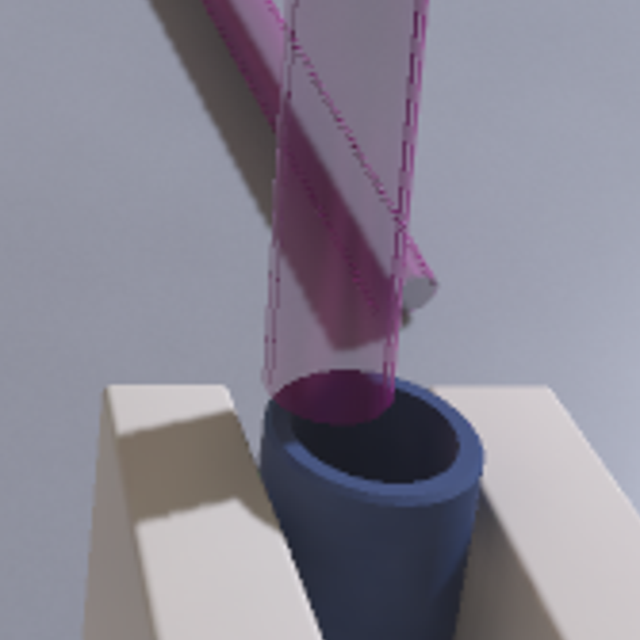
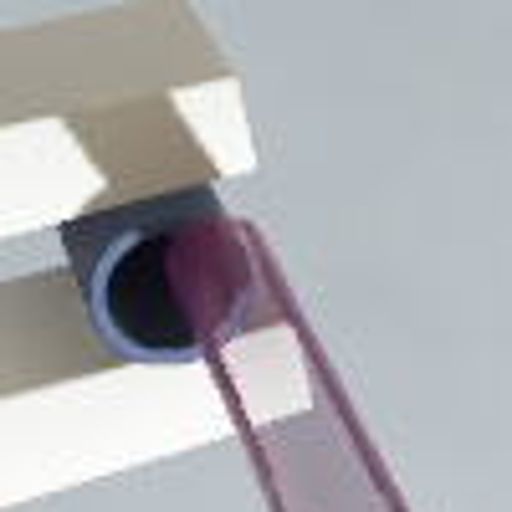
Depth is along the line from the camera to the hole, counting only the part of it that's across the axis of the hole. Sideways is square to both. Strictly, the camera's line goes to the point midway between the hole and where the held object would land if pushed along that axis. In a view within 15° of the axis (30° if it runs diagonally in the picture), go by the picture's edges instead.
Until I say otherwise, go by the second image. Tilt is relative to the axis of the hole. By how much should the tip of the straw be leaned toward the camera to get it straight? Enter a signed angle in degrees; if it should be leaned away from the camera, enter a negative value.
3°
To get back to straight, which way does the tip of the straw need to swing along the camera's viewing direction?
Toward the camera
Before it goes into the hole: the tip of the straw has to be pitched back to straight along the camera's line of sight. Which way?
Toward the lens
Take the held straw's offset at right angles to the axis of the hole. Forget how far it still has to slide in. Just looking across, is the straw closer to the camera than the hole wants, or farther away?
closer
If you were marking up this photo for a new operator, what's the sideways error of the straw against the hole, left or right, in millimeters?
Right, 4 mm
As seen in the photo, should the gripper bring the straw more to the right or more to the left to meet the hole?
It should bring it more to the left.
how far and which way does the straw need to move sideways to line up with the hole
4 mm left
